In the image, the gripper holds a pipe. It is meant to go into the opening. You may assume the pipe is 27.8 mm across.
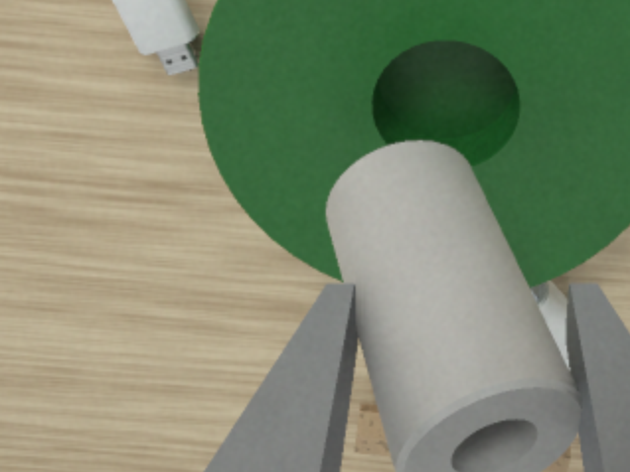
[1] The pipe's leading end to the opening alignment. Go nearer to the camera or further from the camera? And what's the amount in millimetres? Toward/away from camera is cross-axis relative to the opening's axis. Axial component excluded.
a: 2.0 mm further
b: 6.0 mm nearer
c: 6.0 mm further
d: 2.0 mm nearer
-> b
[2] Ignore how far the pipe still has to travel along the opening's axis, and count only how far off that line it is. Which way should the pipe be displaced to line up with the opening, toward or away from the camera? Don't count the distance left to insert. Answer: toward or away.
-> toward
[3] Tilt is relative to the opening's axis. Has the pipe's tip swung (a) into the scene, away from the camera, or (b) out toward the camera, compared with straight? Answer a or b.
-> b
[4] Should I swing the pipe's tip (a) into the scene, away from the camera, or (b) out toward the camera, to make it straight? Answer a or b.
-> a
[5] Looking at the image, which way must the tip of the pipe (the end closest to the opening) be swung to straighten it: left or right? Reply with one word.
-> right
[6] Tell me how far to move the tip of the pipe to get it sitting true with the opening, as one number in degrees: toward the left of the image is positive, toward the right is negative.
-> -19°
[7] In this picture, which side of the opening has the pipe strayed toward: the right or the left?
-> It has strayed toward the left.
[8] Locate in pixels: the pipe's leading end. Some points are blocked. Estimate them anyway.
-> (402, 200)
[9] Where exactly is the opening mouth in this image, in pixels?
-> (446, 107)
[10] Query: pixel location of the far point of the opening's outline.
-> (440, 170)
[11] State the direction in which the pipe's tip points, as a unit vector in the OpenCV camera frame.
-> [-0.31, -0.58, 0.76]
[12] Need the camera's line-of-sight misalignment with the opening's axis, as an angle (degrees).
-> 28
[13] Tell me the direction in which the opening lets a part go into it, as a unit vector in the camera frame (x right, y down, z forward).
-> [0.00, -0.45, 0.89]
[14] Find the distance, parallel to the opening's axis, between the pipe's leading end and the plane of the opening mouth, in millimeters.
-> 25.2 mm
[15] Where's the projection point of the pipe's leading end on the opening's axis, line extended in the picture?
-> (443, 175)
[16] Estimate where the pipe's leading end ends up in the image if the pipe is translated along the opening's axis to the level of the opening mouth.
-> (409, 130)
